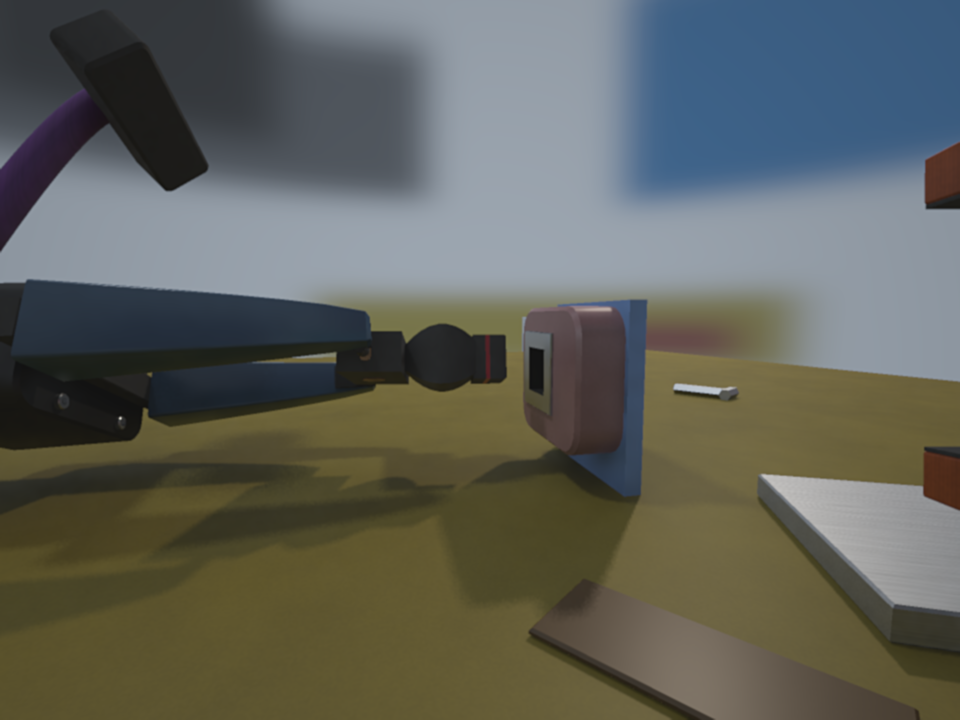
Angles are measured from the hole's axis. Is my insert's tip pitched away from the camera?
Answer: No.

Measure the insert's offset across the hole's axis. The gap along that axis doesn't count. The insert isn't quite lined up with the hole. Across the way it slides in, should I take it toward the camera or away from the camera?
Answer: toward

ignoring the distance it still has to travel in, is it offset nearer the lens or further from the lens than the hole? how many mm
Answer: further from the lens, 4.5 mm

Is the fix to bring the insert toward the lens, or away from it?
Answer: Toward the lens, 4.5 mm.

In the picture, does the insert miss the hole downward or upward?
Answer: It misses upward in the picture.
